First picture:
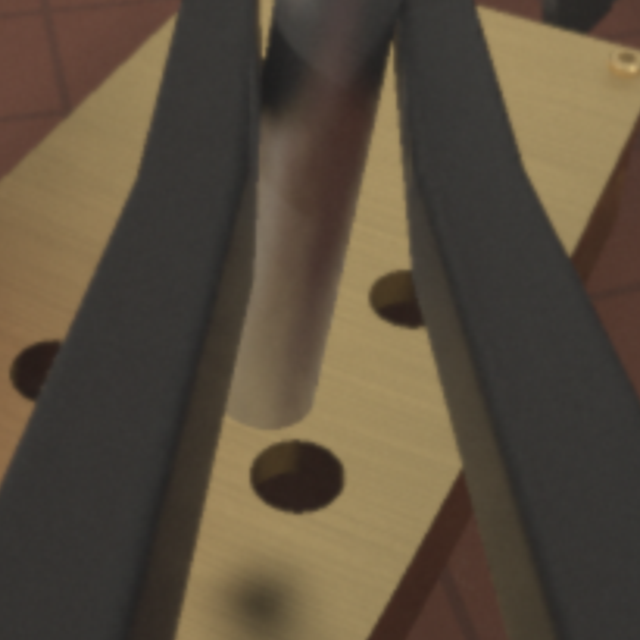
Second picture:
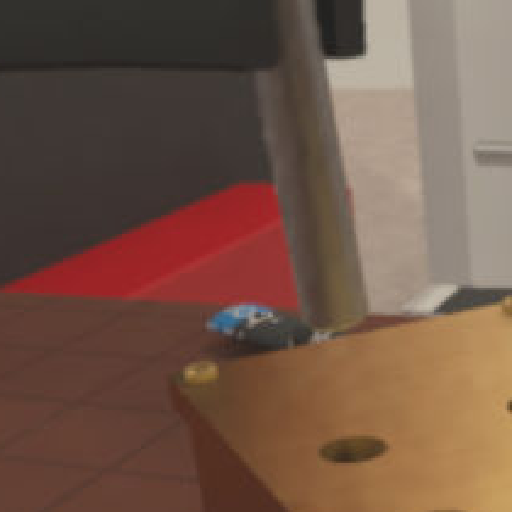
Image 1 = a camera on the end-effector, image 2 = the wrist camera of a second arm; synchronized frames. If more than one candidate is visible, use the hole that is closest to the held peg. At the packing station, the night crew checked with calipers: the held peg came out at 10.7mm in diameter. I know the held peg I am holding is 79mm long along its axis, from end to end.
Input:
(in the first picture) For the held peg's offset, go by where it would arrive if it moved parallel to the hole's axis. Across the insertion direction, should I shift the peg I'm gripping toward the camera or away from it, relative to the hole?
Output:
I should shift it away from the camera.
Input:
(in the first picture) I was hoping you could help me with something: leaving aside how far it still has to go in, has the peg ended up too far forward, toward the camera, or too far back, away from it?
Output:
forward
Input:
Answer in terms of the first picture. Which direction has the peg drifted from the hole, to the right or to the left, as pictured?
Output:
It has drifted to the left.
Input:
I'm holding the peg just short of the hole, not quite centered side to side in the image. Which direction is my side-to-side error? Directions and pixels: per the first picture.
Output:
Leftward.
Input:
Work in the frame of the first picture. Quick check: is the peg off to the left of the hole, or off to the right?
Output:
It's off to the left.
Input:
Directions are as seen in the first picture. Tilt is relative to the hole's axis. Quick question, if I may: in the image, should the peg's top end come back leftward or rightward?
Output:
It should come back 6° leftward.
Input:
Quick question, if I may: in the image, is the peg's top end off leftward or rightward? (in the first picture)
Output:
It is off 6° rightward.
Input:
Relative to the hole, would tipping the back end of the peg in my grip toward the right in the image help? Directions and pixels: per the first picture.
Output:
No
